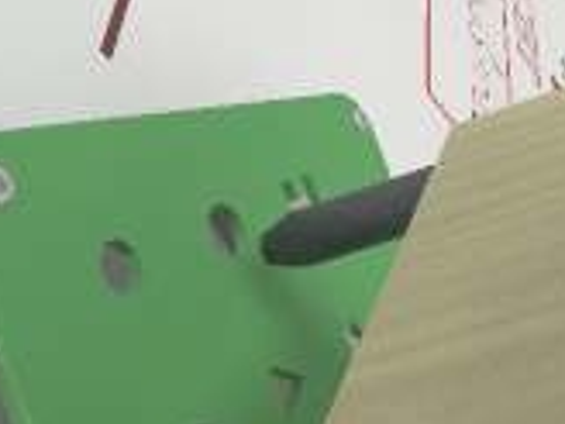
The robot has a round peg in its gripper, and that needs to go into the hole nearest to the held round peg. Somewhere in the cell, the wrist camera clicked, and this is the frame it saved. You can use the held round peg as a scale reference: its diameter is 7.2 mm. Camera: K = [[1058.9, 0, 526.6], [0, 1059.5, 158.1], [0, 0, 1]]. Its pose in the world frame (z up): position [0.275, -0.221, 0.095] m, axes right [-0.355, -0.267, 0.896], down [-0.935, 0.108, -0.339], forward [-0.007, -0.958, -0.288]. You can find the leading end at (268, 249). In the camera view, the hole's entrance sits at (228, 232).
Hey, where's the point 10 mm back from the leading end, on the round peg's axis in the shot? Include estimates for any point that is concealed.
(340, 226)

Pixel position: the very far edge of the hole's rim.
(244, 227)

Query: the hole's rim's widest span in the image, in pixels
60

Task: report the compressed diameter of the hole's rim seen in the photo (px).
34

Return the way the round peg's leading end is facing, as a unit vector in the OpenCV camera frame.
[-0.93, 0.30, 0.23]

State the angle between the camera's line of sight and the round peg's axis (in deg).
62

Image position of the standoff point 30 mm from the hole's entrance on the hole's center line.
(438, 150)

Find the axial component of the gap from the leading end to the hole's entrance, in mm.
4.3

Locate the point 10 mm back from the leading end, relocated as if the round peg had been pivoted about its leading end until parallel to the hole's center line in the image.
(337, 223)

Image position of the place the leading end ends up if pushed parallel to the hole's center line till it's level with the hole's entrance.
(240, 260)

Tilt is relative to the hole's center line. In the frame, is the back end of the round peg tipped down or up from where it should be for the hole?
down

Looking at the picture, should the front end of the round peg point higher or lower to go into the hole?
lower

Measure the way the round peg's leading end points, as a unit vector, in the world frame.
[0.05, 0.06, -1.00]

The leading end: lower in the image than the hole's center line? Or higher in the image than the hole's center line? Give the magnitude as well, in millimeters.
3.8 mm lower

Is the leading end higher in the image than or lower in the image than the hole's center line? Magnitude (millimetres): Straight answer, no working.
3.8 mm lower

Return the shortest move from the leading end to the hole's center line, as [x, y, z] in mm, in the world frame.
[3.8, 0.2, 0.0]

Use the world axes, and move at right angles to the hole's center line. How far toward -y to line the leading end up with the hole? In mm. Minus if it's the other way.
-0.2
